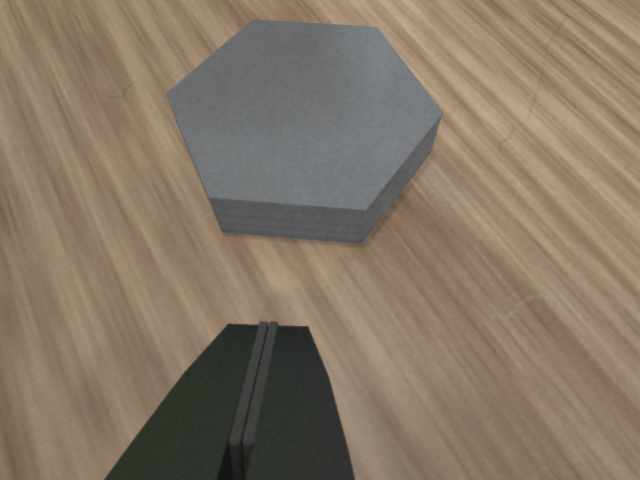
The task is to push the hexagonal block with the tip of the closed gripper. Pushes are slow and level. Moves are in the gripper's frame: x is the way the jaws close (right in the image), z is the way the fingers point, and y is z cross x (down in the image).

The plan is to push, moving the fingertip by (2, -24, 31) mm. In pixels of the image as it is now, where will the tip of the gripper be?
(296, 164)

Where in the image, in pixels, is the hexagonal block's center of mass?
(303, 124)

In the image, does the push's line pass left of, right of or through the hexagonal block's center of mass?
Through it

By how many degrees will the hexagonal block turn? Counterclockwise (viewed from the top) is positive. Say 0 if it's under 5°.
0

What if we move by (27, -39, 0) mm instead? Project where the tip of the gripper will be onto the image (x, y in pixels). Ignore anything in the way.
(455, 120)
